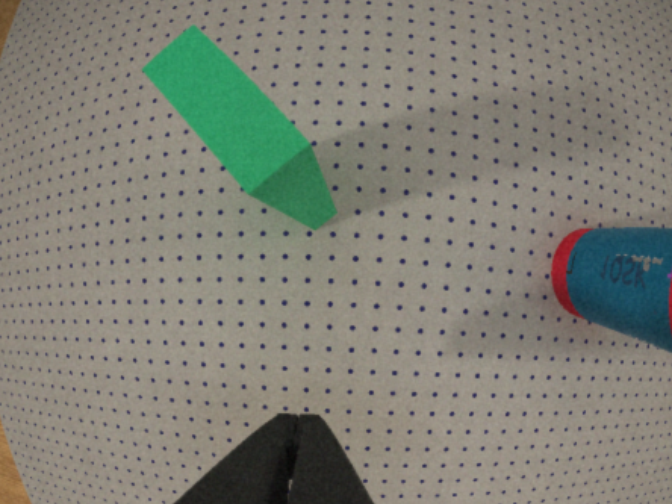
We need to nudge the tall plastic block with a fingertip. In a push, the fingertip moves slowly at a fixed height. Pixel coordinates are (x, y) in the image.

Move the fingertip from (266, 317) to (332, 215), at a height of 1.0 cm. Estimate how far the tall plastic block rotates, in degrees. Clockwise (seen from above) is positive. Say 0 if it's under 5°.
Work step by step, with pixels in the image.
In the image, it goes mostly up.
The center of mass is at (277, 164). Projected to the push's height, it's at (298, 188).
The push's line passes right of the center of mass.
Pushing up, right of the center of mass, turns it counterclockwise.
Answer: -35
